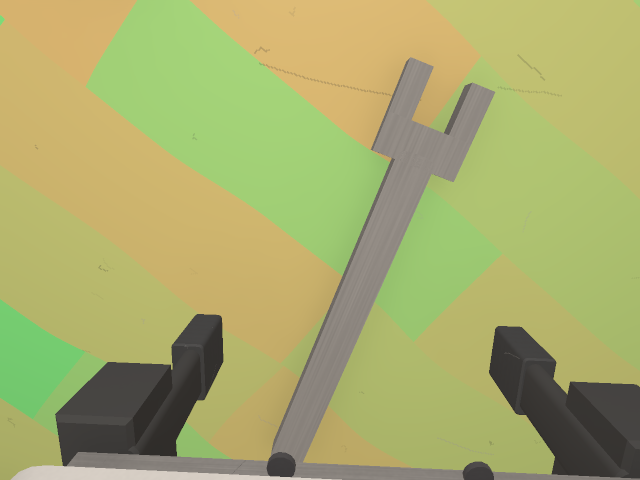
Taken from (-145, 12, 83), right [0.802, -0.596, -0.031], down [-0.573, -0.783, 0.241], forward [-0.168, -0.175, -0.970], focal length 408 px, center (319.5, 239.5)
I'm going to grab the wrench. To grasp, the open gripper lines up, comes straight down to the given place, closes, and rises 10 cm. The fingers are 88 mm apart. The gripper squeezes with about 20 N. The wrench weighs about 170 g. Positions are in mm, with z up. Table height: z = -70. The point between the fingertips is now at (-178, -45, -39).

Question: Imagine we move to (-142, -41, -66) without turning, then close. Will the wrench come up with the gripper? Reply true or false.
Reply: true

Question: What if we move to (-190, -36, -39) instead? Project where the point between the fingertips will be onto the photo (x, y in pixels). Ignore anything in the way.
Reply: (308, 342)

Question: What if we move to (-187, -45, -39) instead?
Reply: (333, 359)

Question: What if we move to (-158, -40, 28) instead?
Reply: (461, 463)
